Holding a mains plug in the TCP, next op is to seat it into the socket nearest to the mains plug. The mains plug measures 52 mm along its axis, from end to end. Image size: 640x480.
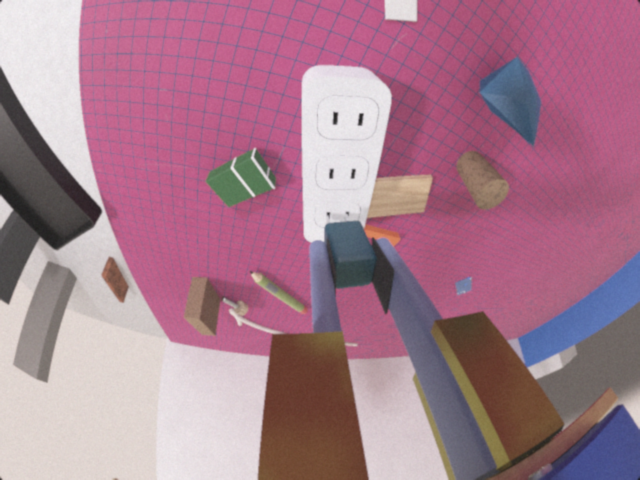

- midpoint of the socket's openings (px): (337, 215)
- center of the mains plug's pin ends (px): (336, 218)
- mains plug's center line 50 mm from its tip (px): (354, 272)
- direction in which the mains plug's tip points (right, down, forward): [-0.13, -0.61, 0.78]
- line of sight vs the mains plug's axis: 35.0 degrees
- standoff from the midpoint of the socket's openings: 2.7 mm
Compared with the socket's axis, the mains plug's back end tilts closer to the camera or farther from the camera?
closer
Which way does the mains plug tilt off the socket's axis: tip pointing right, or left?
left
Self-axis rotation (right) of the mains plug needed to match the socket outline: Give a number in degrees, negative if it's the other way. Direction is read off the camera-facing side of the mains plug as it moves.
1.0
